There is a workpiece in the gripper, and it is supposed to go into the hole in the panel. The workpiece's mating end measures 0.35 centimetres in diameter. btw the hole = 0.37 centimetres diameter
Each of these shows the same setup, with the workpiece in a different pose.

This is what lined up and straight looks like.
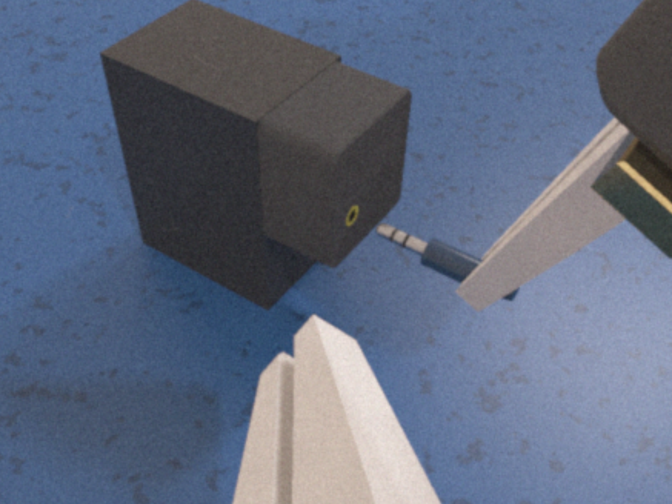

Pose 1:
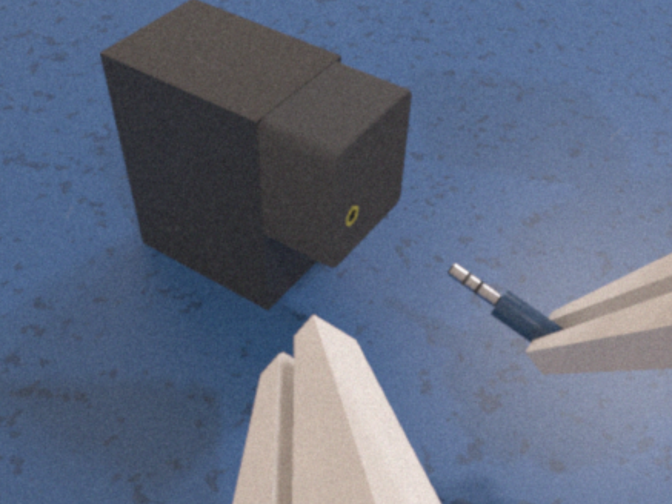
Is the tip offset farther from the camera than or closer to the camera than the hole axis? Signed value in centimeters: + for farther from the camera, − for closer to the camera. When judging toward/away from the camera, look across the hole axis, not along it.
0.15
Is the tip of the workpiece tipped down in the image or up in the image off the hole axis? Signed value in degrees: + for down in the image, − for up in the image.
-10
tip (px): (450, 267)
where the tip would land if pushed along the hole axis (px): (352, 221)
